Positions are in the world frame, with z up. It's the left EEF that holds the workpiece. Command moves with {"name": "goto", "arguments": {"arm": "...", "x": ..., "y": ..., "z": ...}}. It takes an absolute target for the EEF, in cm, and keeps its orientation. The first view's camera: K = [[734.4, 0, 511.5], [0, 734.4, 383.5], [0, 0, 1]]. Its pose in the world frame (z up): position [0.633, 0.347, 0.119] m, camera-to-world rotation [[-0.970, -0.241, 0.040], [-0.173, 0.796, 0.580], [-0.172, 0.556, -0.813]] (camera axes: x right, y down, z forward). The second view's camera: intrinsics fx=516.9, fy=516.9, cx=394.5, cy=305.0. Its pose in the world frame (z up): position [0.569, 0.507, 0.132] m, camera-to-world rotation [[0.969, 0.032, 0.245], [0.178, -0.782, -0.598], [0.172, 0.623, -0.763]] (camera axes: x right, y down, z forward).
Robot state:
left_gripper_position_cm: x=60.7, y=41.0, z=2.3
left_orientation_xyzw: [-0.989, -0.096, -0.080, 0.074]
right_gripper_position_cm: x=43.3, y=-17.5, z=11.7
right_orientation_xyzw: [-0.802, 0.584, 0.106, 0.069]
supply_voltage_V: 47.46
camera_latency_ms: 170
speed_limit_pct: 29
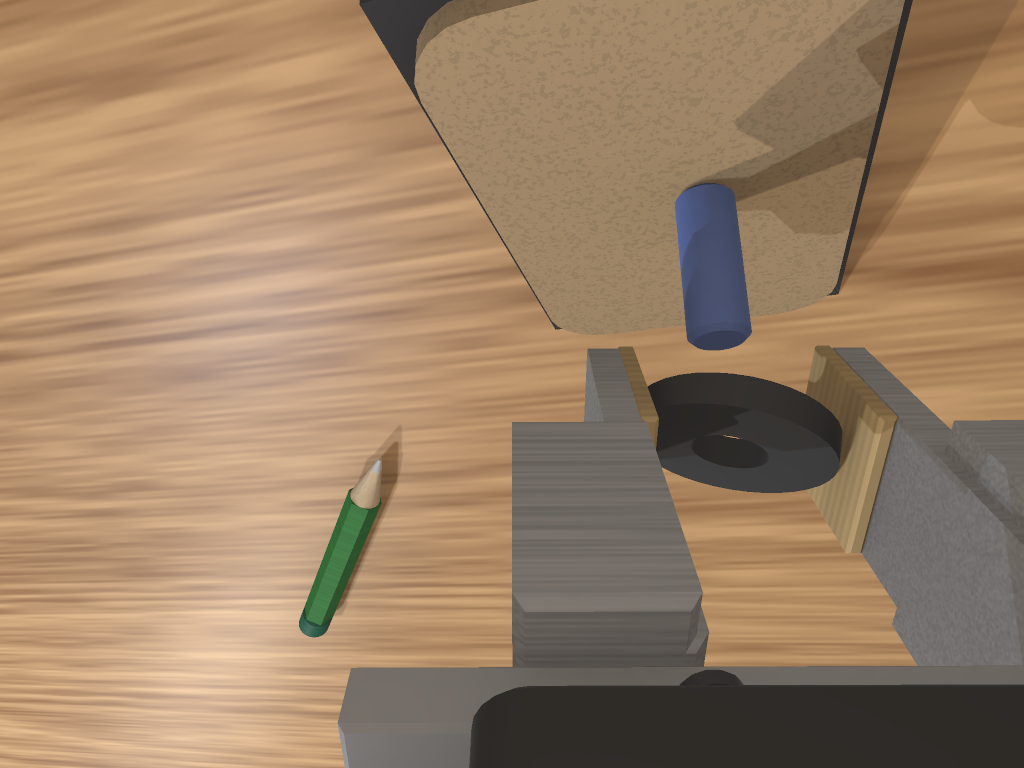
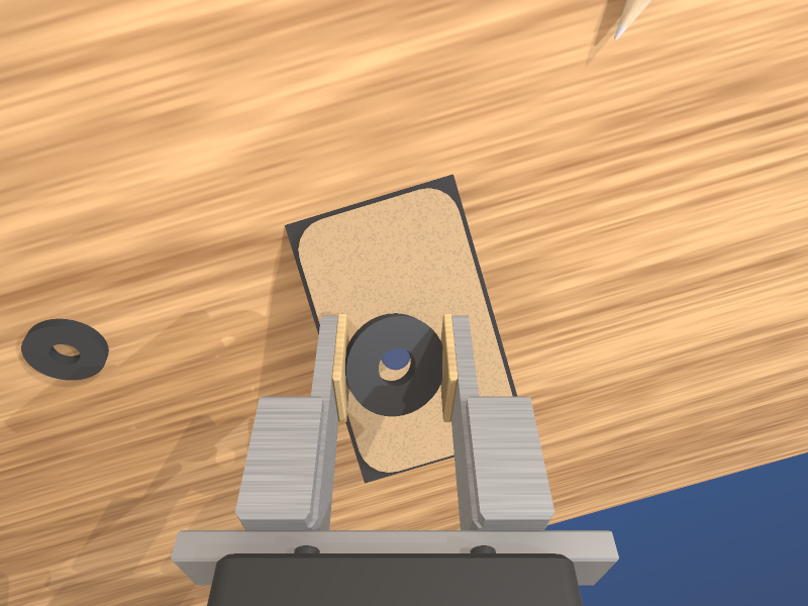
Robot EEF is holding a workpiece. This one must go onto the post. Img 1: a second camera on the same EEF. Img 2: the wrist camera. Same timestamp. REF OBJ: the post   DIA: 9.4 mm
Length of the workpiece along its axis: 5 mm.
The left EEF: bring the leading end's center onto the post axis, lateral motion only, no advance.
{"name": "goto", "arguments": {"arm": "left", "x": 60.8, "y": 41.0, "z": 2.3}}

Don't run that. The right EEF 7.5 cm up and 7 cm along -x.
{"name": "goto", "arguments": {"arm": "right", "x": 36.3, "y": -17.5, "z": 19.2}}
